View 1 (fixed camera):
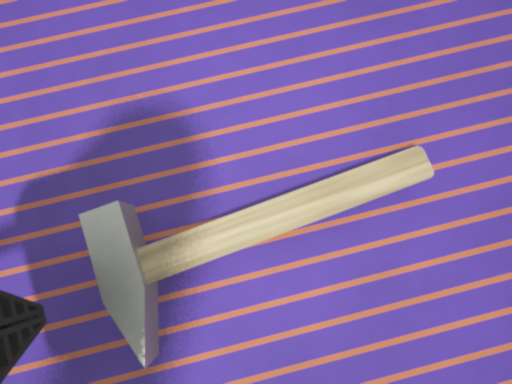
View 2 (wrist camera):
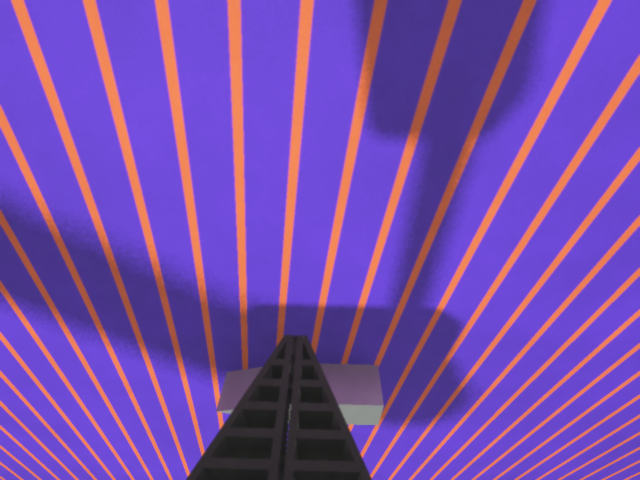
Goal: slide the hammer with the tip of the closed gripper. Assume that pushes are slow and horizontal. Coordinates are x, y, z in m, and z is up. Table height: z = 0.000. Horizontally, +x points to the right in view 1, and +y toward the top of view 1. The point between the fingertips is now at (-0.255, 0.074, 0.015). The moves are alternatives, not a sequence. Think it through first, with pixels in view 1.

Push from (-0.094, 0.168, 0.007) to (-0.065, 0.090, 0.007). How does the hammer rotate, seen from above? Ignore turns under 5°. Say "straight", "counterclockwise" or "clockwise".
Center of mass: (144, 261)
Path: (337, 144) to (396, 282)
Looking along the push, its line passes 0.124 m left of the center of mass.
Pushing on the left turns it clockwise.
Answer: clockwise

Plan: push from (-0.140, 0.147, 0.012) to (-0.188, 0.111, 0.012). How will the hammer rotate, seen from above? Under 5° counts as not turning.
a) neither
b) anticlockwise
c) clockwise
Center of mass: (144, 261)
Path: (259, 178) to (169, 244)
Looking along the push, its line passes 0.001 m left of the center of mass.
The fingertip meets that side 74° from head-on, so it slides along it, and the force ends up left of the center of mass.
That turns it clockwise.
Answer: c

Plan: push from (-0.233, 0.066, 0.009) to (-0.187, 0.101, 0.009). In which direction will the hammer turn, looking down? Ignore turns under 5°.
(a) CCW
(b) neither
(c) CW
Center of mass: (144, 261)
Path: (81, 329) to (171, 263)
Looking along the push, its line passes 0.009 m right of the center of mass.
Pushing on the right turns it counterclockwise.
Answer: a

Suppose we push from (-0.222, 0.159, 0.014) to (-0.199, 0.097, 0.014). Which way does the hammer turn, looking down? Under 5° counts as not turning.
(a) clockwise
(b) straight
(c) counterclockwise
Center of mass: (144, 261)
Path: (111, 156) to (146, 270)
Looking along the push, its line passes 0.001 m left of the center of mass.
That leaves almost no lever to turn it.
Answer: b

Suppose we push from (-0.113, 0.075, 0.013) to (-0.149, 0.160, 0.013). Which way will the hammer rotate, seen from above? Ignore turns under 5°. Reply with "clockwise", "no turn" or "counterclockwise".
Center of mass: (144, 261)
Path: (311, 315) to (242, 154)
Looking along the push, its line passes 0.071 m right of the center of mass.
Pushing on the right turns it counterclockwise.
Answer: counterclockwise

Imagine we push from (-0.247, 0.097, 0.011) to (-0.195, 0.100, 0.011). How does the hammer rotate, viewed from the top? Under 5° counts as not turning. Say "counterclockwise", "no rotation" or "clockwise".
Center of mass: (144, 261)
Path: (58, 270) to (155, 263)
Looking along the push, its line passes 0.002 m right of the center of mass.
That leaves almost no lever to turn it.
Answer: no rotation
